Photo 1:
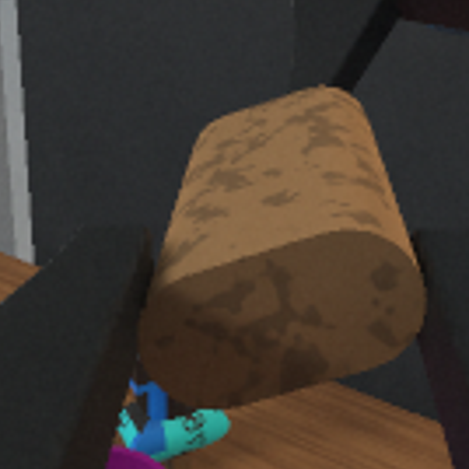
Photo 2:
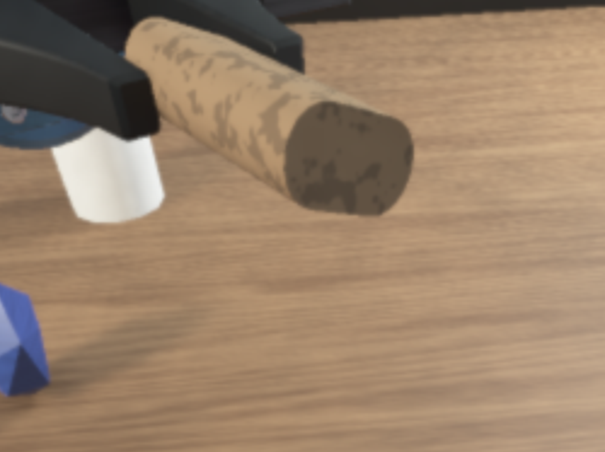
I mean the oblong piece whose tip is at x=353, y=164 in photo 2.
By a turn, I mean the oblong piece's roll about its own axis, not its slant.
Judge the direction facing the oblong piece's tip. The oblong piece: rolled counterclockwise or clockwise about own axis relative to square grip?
clockwise
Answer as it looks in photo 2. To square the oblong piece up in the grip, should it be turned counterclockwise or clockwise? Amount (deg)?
counterclockwise, 19°
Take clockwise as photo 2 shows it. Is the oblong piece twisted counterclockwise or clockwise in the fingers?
clockwise
